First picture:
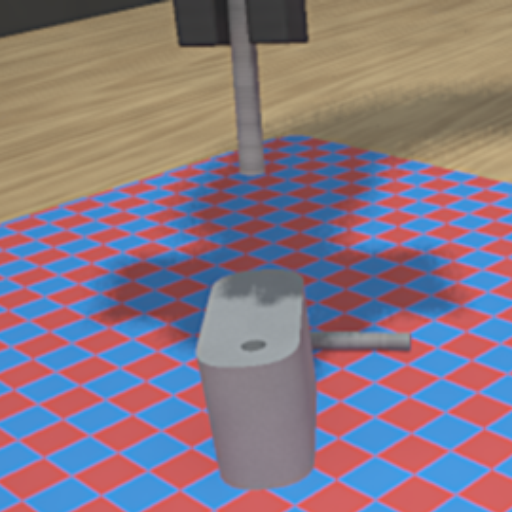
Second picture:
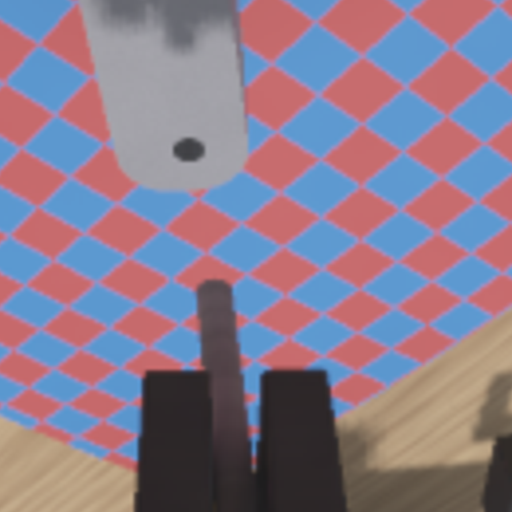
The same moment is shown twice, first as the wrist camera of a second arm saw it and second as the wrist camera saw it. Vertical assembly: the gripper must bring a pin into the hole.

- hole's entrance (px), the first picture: [253, 345]
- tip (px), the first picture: [252, 172]
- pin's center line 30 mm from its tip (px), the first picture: [241, 15]
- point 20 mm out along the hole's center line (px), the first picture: [239, 261]
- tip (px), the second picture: [214, 291]
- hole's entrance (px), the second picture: [189, 150]
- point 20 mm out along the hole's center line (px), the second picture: [188, 236]
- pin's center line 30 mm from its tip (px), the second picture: [232, 471]
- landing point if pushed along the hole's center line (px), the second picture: [211, 120]
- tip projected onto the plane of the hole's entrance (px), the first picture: [275, 331]
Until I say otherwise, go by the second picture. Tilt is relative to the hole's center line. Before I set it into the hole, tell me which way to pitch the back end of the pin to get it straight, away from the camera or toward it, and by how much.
Away from the camera by 3.7°
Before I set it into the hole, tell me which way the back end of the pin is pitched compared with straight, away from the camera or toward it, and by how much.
Toward the camera by 3.7°
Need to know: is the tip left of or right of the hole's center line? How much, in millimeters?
right, 3.8 mm
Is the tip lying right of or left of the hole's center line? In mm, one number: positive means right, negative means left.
3.8
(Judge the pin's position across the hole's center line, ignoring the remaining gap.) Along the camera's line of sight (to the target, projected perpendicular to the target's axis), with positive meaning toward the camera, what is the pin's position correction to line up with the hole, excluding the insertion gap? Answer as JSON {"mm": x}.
{"mm": -6.8}
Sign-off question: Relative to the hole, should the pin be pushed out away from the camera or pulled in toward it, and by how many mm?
Out away from the camera, 6.8 mm
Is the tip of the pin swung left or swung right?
It's swung left.
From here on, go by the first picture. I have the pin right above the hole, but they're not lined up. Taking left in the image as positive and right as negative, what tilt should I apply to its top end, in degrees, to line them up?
4.6°
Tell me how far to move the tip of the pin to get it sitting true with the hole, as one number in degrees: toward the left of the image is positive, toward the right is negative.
-4.6°
